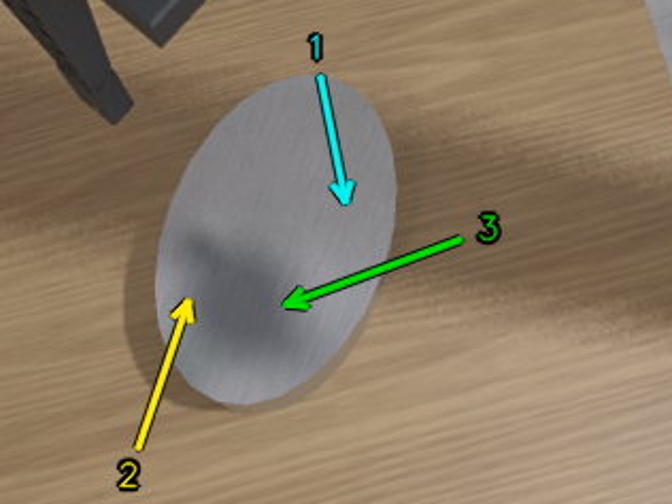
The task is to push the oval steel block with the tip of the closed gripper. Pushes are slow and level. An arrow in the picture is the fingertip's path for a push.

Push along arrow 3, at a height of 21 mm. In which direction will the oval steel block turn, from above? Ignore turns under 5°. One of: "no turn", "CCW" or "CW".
CW
